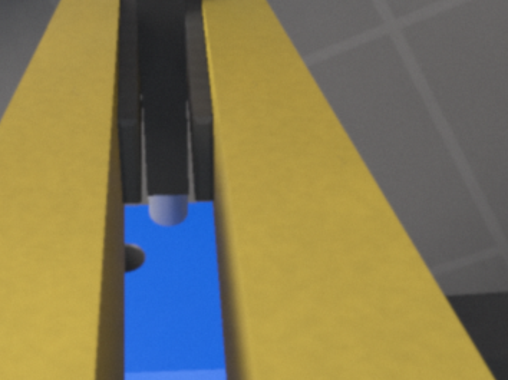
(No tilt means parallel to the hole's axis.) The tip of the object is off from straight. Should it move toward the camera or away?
toward

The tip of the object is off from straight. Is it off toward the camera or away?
away

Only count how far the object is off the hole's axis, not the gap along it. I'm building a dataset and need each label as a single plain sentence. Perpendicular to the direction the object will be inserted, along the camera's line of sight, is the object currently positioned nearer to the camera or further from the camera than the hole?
It is positioned nearer to the camera.

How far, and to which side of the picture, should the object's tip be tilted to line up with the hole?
2° to the right

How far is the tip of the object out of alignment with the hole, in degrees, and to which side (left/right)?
2 degrees, left

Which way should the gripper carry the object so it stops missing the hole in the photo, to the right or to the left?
It should carry it to the left.
